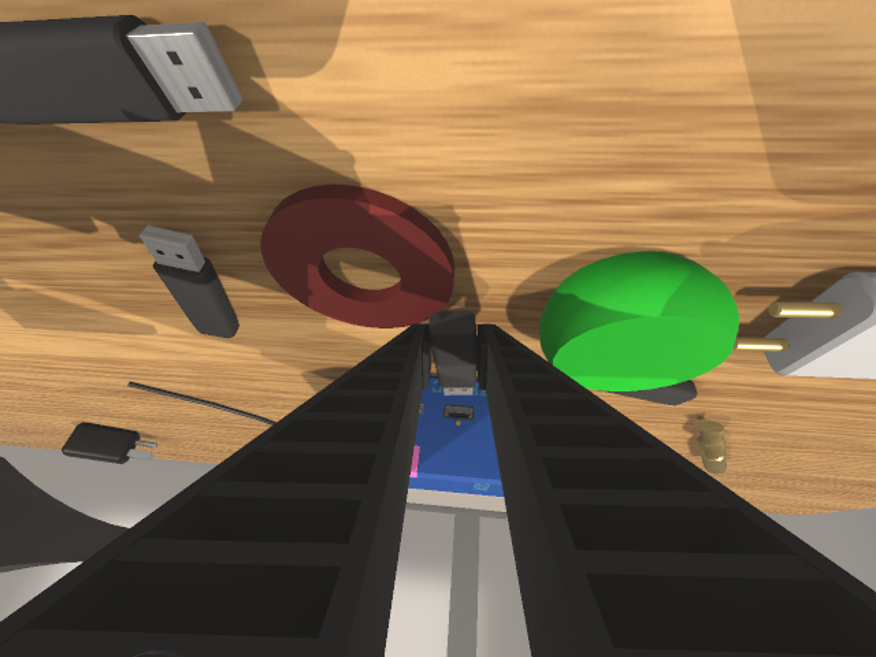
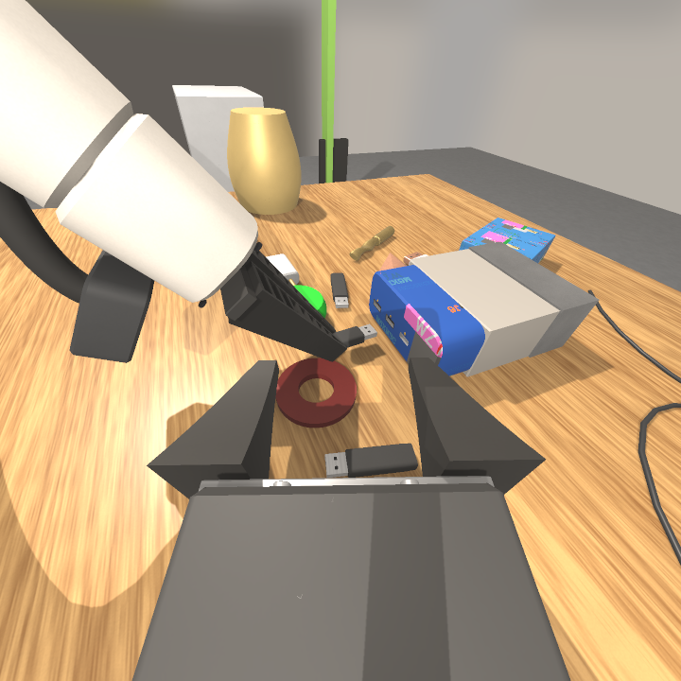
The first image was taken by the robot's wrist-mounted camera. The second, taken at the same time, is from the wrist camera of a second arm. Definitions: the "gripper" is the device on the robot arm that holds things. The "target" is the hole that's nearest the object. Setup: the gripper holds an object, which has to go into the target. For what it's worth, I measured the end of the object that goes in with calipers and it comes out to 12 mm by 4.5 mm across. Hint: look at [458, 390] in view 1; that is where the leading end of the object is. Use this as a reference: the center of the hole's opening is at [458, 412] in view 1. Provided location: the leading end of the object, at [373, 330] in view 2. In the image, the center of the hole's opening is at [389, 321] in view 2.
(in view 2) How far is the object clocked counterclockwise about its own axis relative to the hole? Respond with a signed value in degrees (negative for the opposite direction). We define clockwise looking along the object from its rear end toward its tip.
4
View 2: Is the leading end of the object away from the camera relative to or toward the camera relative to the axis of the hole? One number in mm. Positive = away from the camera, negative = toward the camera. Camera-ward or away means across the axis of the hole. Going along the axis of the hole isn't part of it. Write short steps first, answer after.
View 2: tip at [373, 330], hole at [389, 321]
View 1: tip at [458, 390], hole at [458, 412]
Let g be the gap along the axis, d the offset away from view 2's camera, and s the offset downward in view 2
s ≈ 3.7 mm
In view 2 it looks 14.2 mm out along the axis: 0.89 g + 0.46 d = 14.2
In view 1 it looks -0.9 mm across the axis (right is positive): 0.69 d - 0.73 s = -0.9
Solving: g = 14.6 mm, d = 2.6 mm
Answer: 2.6
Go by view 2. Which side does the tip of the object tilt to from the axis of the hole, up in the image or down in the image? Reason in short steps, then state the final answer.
Tip at [373, 330]
20 mm back along its center line: [351, 336]
If it were straight, that would be at [350, 335]
The difference has a component of 1.3 px down in the image
At about 1.27 px/mm, that's 1.3 / 1.27 = 1.0 mm
Its rear end leans asin(1.0 / 20) = 3° that way, so its tip points up in the image
Answer: up
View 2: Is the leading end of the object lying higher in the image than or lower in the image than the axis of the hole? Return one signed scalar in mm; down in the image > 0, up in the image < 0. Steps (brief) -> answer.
Tip at [373, 330], hole at [389, 321]
Gap along the axis ≈ 14.7 mm
Pushed straight in, it lands at [389, 326]
Its miss has a component of 4.5 px down in the image
Scale that way ≈ 1.22 px/mm
Offset = 4.5 / 1.22 = 3.7 mm
Answer: 3.7
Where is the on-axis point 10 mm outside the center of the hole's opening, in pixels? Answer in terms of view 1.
[459, 404]
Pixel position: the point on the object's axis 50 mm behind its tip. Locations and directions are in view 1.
[452, 325]
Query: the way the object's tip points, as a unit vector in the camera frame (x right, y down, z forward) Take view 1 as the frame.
[0.08, 0.55, 0.83]
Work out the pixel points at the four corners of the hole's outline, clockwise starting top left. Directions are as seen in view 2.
[386, 314], [394, 323], [393, 328], [385, 319]
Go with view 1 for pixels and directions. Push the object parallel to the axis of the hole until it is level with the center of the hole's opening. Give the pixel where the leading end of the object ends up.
[457, 402]
